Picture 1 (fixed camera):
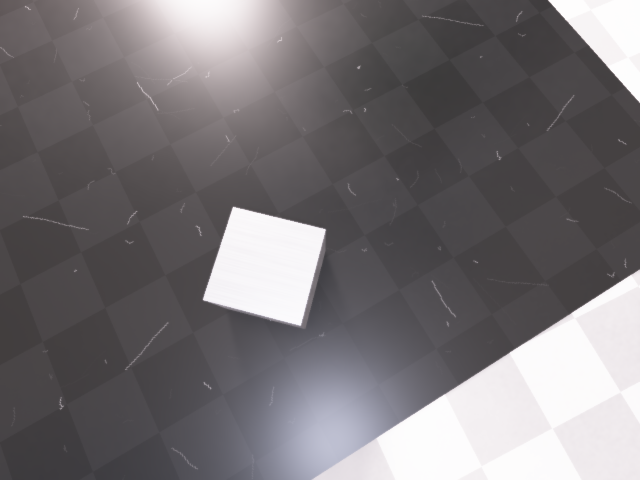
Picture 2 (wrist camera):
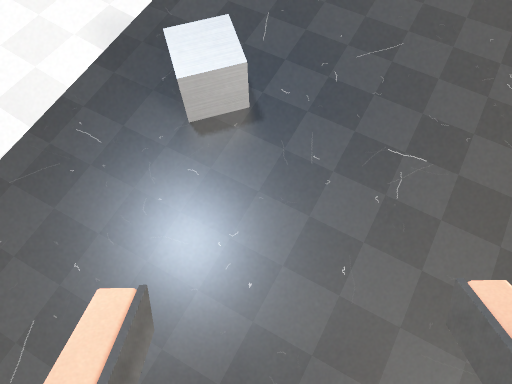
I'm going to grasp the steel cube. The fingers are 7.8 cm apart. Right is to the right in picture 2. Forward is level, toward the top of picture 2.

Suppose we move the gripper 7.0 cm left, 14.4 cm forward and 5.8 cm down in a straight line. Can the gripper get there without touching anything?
No
